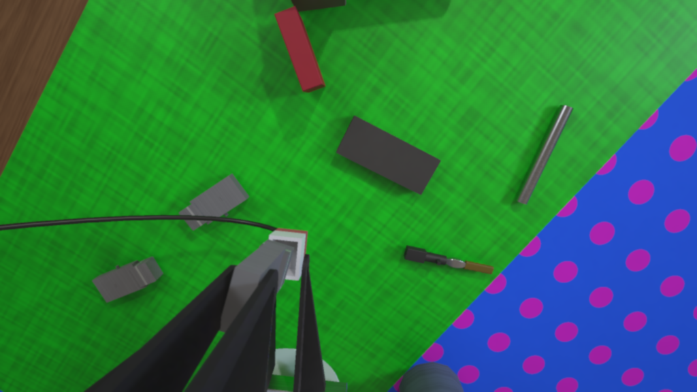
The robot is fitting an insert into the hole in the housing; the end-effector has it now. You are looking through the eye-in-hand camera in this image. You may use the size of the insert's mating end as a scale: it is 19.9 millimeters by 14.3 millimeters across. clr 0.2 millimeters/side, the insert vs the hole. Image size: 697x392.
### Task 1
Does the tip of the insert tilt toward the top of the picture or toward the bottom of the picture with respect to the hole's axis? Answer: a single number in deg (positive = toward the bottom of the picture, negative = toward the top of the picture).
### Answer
-1

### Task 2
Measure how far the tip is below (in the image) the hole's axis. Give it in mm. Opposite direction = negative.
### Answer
-3

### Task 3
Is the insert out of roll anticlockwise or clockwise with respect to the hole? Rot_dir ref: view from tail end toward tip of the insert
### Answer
clockwise

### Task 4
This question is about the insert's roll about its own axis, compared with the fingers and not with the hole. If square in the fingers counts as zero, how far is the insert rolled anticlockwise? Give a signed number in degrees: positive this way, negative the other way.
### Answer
-11

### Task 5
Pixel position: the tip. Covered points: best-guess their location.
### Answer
(276, 260)

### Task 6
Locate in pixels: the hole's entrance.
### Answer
(283, 257)

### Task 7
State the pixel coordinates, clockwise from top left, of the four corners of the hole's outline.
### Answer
(272, 239), (298, 241), (294, 276), (269, 273)

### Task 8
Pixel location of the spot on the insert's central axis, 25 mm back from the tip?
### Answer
(263, 275)

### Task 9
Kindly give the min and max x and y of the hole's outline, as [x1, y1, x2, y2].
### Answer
[269, 239, 298, 276]

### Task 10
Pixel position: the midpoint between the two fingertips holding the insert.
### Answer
(256, 279)

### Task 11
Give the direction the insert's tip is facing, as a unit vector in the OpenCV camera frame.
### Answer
[0.05, -0.10, 0.99]

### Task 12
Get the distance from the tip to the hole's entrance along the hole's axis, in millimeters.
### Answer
17

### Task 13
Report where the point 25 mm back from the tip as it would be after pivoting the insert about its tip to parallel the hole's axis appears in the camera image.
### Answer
(264, 275)
